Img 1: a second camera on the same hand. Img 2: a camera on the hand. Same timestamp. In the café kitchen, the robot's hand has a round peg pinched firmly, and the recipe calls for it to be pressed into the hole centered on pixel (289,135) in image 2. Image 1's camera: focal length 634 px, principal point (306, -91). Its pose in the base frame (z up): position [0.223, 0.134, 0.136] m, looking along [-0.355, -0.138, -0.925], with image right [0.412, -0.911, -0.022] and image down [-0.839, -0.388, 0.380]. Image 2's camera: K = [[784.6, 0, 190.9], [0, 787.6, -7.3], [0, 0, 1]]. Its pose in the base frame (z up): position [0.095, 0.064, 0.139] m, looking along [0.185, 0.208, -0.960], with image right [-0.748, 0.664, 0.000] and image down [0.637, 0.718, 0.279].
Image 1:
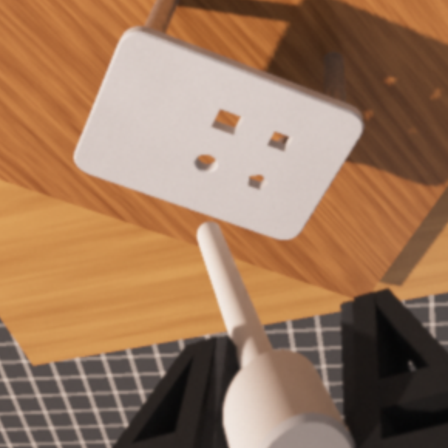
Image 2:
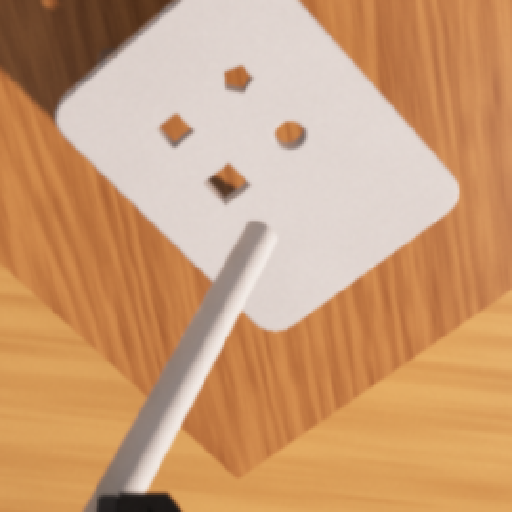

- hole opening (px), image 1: (205, 163)
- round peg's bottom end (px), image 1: (209, 233)
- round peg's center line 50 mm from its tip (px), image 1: (275, 407)
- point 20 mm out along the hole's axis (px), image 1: (187, 244)
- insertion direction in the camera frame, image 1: [0.02, -0.38, 0.92]
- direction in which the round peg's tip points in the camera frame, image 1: [-0.29, 0.12, 0.95]
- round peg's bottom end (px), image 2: (261, 232)
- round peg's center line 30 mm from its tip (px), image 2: (135, 462)
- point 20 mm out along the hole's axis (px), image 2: (308, 207)
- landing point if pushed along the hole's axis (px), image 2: (248, 150)
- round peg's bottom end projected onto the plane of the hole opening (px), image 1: (225, 146)
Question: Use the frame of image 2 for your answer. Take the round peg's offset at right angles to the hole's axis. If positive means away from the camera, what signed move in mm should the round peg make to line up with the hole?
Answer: -1.2 mm
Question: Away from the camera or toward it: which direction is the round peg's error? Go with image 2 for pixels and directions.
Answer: Away from the camera.
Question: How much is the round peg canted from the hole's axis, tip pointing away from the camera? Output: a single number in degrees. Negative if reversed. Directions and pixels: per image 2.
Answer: -13.7
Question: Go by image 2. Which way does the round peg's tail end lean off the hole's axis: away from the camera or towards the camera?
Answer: away
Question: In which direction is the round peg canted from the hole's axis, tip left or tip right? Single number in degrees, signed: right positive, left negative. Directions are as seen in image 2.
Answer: 31.6
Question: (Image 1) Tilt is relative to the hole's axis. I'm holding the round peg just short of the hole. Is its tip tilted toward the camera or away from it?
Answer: Away from the camera.
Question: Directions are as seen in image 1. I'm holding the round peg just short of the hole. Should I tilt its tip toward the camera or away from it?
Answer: Toward the camera.
